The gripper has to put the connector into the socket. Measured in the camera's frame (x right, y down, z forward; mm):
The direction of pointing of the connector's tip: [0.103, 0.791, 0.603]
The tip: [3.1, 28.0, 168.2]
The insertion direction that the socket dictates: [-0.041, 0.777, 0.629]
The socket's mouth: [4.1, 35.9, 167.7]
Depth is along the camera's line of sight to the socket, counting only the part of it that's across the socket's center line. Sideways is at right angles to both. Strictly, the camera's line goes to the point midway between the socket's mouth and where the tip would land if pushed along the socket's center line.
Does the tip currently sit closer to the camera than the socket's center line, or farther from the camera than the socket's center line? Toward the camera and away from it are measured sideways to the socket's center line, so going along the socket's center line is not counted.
farther
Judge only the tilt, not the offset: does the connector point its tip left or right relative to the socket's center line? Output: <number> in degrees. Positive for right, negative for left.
8
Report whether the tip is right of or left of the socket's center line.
left
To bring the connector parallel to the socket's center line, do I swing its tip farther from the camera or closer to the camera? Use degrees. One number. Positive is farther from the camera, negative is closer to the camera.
1
